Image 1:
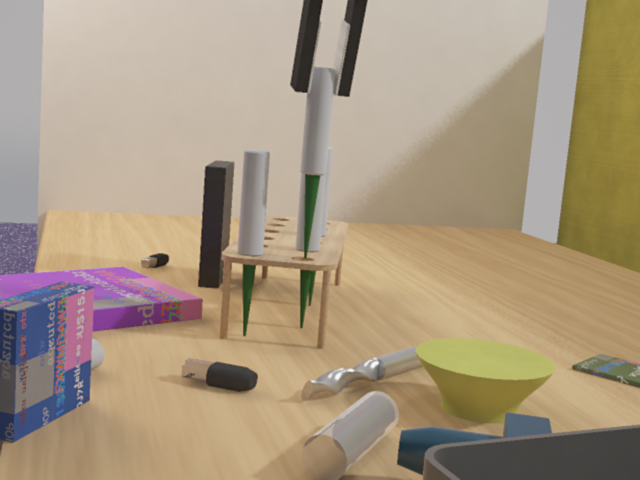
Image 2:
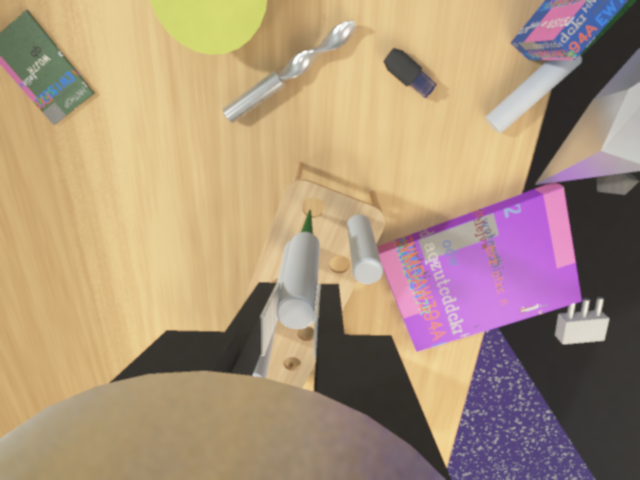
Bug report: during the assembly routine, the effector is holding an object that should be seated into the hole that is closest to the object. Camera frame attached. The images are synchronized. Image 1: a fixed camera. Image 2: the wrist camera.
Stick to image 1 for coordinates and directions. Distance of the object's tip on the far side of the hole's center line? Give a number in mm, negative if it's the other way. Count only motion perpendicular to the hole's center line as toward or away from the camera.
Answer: 2.8

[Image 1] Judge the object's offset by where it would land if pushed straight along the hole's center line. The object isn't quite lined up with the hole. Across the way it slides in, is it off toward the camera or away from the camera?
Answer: away

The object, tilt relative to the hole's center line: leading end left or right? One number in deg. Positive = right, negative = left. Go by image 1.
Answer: -0.7

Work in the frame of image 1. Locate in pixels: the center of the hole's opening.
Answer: [302, 258]

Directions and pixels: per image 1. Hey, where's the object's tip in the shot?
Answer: [305, 258]

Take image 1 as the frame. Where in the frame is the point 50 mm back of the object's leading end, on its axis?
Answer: [312, 179]

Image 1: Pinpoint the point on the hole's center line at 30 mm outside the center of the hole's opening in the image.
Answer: [306, 211]

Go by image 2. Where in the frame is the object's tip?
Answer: [309, 211]

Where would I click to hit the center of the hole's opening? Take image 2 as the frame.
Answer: [313, 207]

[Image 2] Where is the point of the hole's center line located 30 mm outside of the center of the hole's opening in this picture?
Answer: [311, 225]

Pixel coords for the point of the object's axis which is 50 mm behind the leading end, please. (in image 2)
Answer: [305, 242]

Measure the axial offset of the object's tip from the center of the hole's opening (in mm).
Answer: 0.2 mm

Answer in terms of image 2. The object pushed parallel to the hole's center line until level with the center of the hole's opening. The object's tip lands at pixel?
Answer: [309, 210]

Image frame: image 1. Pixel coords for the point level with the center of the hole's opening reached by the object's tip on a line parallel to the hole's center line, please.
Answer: [305, 258]

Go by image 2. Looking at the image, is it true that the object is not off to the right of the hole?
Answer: Yes

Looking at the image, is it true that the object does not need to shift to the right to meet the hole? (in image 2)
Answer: No
